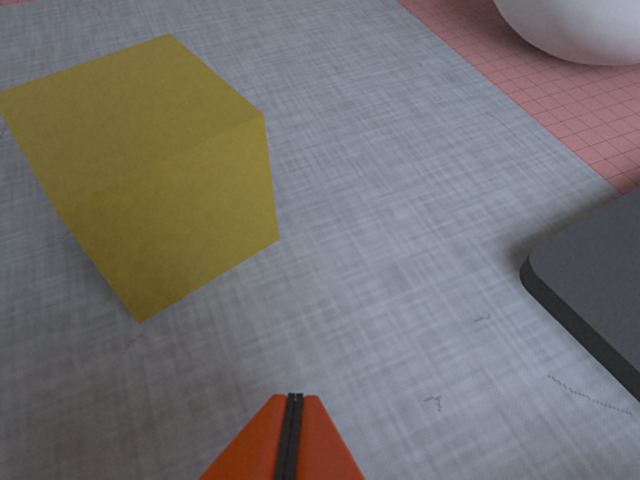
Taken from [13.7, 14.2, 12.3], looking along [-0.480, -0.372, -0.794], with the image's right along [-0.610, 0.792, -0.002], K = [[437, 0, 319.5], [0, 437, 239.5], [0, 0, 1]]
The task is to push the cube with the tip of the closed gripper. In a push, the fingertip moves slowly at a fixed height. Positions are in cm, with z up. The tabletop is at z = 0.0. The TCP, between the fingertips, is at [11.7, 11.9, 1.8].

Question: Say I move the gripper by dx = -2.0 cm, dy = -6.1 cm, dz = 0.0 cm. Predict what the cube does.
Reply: It slides along with almost no turn.

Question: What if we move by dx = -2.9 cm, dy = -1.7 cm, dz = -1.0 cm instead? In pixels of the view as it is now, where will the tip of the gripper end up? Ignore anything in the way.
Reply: [315, 308]

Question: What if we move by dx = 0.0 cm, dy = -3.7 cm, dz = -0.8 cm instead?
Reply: [195, 338]

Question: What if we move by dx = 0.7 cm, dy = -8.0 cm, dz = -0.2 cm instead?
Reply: [72, 264]

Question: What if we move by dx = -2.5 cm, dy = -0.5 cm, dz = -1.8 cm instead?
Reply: [338, 350]
